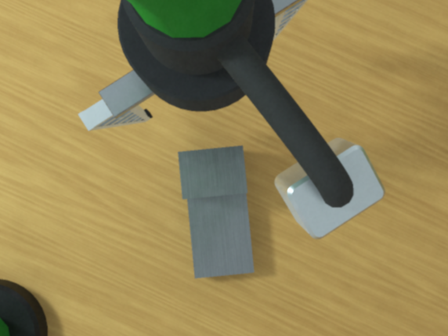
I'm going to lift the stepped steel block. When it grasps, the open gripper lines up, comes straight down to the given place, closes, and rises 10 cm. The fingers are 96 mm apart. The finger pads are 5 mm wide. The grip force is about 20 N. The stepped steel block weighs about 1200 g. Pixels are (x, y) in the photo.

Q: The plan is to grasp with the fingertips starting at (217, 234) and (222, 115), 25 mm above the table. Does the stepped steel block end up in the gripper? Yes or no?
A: Yes
